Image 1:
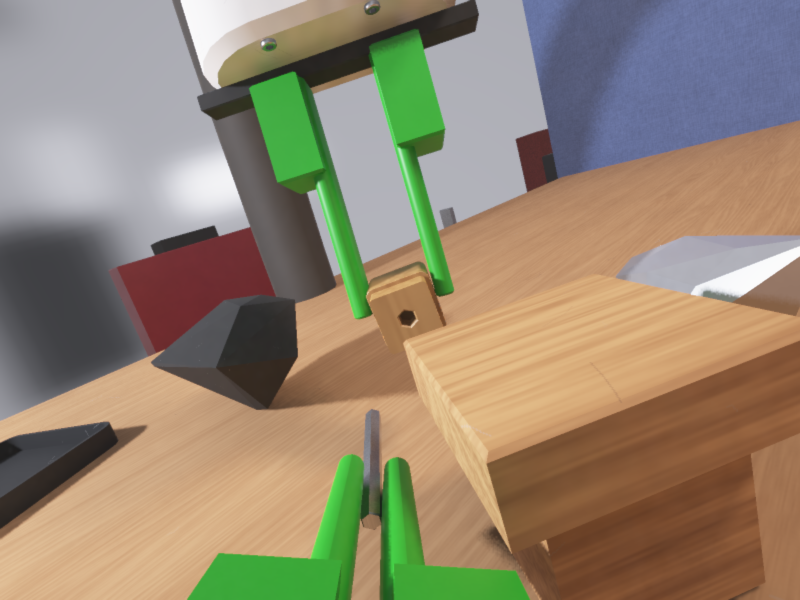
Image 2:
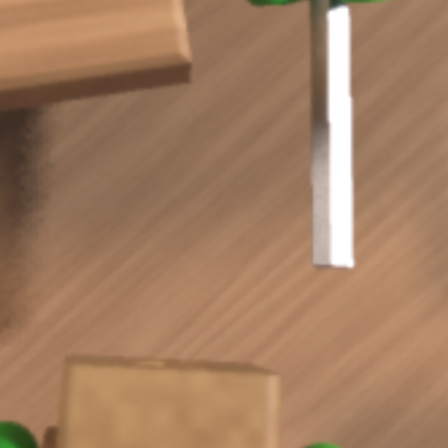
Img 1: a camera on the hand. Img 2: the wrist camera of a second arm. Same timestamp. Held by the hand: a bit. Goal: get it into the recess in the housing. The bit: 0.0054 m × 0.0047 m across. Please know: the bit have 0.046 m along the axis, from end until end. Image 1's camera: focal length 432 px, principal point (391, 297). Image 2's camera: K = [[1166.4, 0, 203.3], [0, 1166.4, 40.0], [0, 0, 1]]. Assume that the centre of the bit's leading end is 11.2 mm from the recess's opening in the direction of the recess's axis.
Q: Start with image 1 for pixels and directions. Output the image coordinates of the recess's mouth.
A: (407, 318)
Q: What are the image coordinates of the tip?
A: (373, 415)
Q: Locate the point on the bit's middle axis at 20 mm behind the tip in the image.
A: (372, 452)
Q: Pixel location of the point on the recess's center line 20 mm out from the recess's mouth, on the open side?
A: (409, 341)
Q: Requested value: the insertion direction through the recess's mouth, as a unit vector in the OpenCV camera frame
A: [0.01, -0.29, 0.96]
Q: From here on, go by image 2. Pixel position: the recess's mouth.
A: (165, 363)
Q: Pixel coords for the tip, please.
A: (331, 268)
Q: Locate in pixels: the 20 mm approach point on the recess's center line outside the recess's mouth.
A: (176, 164)
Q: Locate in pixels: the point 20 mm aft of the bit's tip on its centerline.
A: (329, 108)
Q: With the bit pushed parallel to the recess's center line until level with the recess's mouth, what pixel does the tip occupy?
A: (329, 361)
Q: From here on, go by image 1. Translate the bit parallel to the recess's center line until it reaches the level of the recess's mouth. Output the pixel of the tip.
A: (374, 398)
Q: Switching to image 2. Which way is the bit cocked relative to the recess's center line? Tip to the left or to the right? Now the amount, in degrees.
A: 2° right
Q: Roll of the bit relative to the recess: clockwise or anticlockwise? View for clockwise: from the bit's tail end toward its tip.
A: Clockwise
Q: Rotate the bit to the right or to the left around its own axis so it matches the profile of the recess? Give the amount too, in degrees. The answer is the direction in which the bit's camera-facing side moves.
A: 8° right
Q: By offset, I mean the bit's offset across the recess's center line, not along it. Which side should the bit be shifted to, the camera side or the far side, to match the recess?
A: The camera side, 27 mm.
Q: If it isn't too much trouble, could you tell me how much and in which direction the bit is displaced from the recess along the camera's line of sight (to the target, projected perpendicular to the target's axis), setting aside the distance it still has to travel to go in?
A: 27 mm away from the camera
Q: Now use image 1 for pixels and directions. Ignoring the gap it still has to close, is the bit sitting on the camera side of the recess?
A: No
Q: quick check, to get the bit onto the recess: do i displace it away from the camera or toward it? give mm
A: toward the camera, 30 mm
